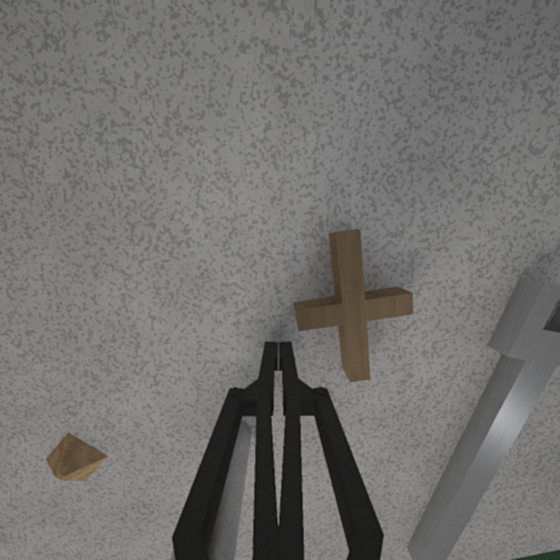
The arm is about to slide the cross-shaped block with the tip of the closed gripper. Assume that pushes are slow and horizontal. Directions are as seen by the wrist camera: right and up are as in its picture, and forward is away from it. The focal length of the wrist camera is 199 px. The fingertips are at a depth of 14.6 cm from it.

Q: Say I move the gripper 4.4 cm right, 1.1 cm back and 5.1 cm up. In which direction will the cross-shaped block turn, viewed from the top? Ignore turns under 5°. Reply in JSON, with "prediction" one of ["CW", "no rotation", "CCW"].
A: {"prediction": "CW"}

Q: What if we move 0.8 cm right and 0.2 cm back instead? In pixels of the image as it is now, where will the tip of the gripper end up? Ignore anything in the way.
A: (289, 348)

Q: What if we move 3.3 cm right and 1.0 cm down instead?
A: (322, 362)
